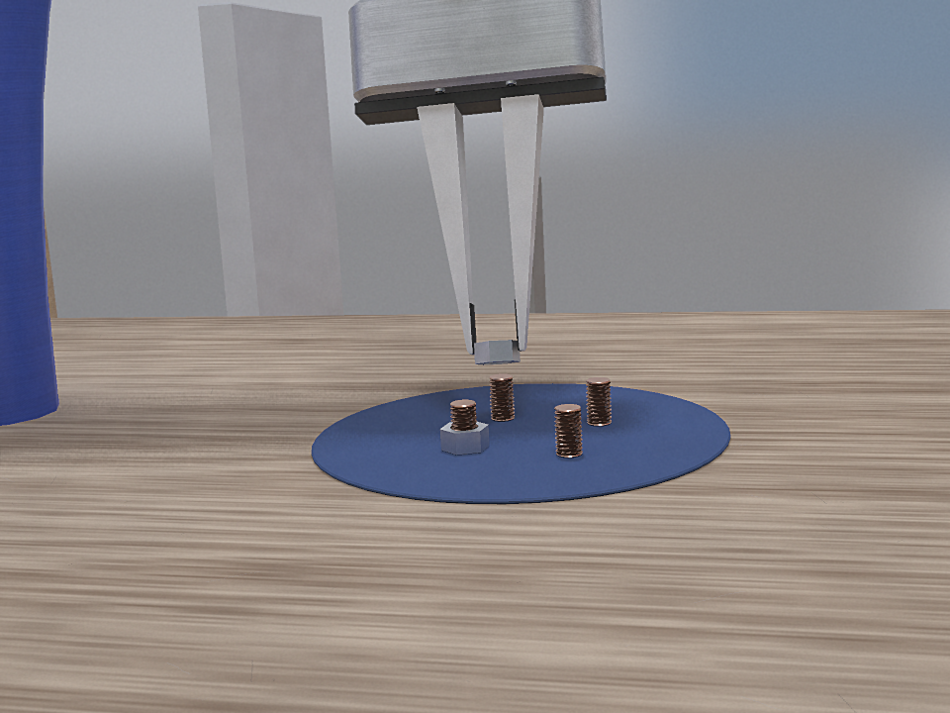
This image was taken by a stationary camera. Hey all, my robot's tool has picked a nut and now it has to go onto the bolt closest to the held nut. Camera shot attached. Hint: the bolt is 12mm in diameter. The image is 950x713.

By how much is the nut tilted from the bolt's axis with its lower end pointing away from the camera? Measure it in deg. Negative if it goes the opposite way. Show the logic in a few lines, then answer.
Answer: If it were straight, the nut would be seen about 78° from end-on
It's seen about 93° from end-on
Its tail end leans 93 - 78 = 15° farther from the camera, so its lower end points closer to the camera
Answer: -15
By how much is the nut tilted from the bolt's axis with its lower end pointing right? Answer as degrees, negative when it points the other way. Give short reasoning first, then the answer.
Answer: Lower end at [497, 363]
10 mm back along its center line: [496, 342]
If it were straight, that would be at [496, 342]
The difference has a component of 0.4 px left
At about 2.09 px/mm, that's 0.4 / 2.09 = 0.2 mm
Its tail end leans asin(0.2 / 10) = 1° that way, so its lower end points right
Answer: 1
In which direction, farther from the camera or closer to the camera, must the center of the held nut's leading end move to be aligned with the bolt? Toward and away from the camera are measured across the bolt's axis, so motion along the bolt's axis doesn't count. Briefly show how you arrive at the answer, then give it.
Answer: Lower end at [497, 363], bolt at [500, 376]
Gap along the axis ≈ 9.1 mm
Pushed straight on, it lands at [498, 381]
Its miss has a component of 5.3 px closer to the camera
Scale that way ≈ 0.47 px/mm
Offset = 5.3 / 0.47 = 11.3 mm
Answer: Farther
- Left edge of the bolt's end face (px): [489, 376]
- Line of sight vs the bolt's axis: 77°
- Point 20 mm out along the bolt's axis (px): [499, 336]
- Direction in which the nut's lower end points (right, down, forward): [0.06, 1.00, -0.06]
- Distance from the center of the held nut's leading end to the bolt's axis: 11.4 mm
